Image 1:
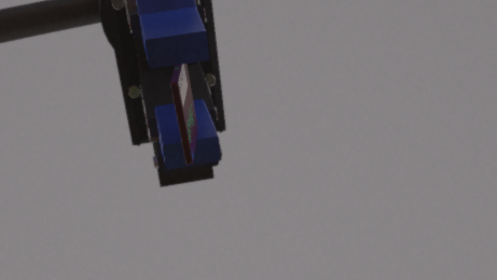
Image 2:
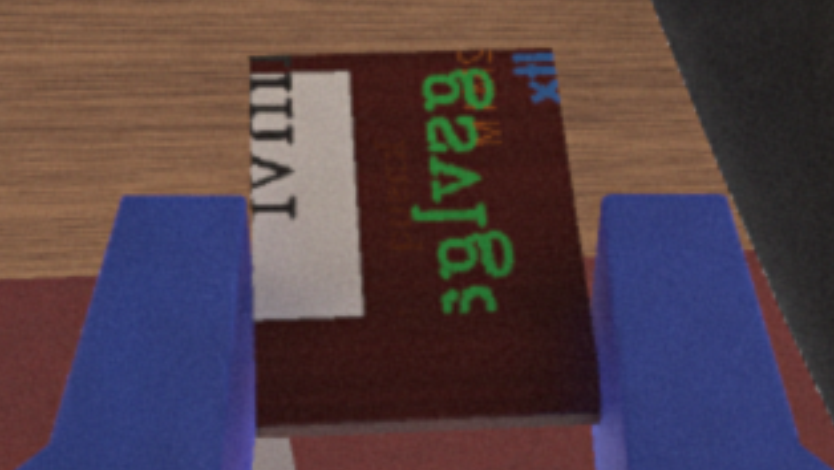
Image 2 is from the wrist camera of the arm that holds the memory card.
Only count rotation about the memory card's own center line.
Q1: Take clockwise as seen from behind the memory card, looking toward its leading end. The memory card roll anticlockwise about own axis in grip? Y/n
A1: no

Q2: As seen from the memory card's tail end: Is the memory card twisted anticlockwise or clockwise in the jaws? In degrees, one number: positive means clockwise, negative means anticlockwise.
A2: 3
